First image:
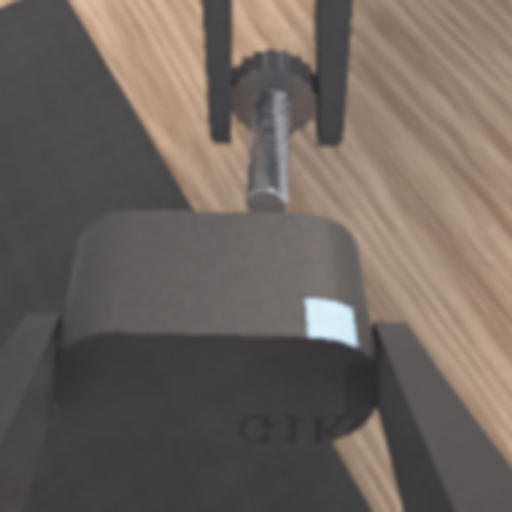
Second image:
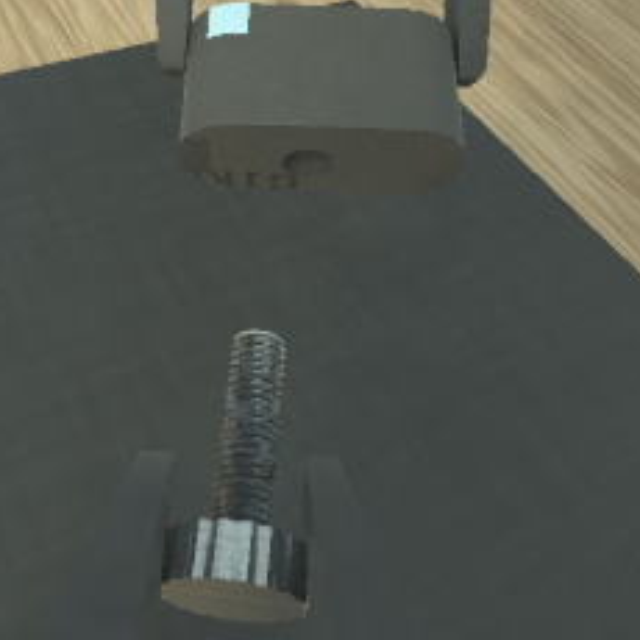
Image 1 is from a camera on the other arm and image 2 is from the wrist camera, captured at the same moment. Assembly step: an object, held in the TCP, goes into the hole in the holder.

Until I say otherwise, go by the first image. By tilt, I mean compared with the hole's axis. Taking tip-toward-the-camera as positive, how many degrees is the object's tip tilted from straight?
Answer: -6 degrees
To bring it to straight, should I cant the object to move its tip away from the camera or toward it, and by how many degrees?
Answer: Tip toward the camera, 6°
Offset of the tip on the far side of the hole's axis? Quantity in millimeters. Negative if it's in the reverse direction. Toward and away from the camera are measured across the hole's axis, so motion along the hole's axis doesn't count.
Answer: 7.5
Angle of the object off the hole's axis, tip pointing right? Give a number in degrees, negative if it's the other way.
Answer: -5
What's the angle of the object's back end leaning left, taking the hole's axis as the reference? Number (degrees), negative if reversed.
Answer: -5
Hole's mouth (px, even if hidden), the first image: (229, 267)
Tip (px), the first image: (265, 204)
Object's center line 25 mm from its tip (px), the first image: (274, 84)
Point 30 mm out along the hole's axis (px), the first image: (230, 109)
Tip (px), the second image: (259, 341)
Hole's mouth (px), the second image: (309, 163)
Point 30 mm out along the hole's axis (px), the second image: (311, 435)
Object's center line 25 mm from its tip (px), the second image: (231, 598)
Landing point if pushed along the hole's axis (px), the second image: (263, 191)
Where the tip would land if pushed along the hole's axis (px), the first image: (270, 313)
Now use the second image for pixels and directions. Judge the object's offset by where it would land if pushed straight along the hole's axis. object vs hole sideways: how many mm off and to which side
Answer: 5.5 mm, left
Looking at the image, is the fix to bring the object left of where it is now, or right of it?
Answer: The fix is to bring it right.
